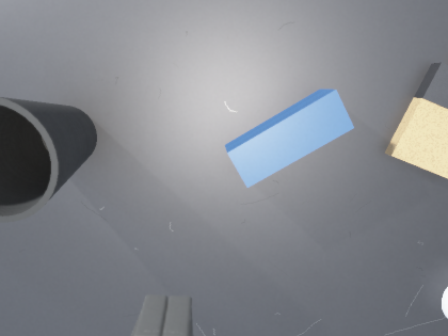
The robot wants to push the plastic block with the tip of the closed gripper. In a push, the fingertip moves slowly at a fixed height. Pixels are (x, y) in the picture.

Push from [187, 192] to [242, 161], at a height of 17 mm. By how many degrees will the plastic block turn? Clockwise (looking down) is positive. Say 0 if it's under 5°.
0
